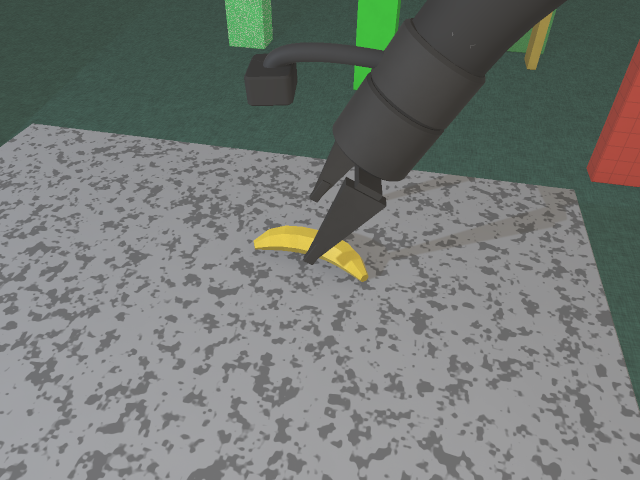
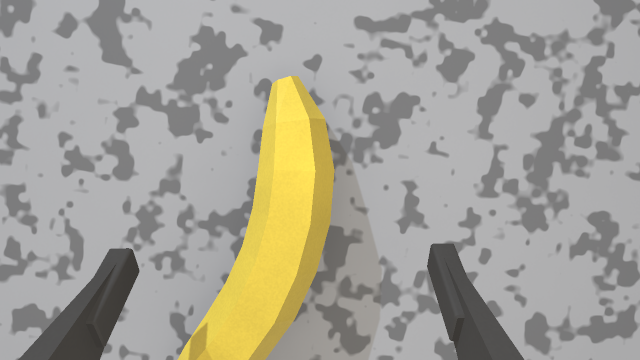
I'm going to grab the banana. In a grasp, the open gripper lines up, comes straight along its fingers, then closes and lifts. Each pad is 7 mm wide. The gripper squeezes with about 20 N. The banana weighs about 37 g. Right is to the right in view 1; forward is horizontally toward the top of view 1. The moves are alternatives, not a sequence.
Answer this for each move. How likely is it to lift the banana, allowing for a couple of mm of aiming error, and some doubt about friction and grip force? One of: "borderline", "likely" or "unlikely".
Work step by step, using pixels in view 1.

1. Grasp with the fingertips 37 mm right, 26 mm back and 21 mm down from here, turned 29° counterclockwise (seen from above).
Open fingertips: (329, 236) and (373, 293)
Their height above the table: 7 mm
Way in: clear.
The fingers overlap it by 14 mm from their tips.
They meet a corner or a slope.
That's too steep for friction to hold.
Answer: unlikely

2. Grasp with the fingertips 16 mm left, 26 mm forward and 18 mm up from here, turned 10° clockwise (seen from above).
Open fingertips: (282, 222) and (304, 172)
Their height above the table: 46 mm
Way in: clear.
Between the pads: nothing. They close 28 mm short of it.
Answer: unlikely
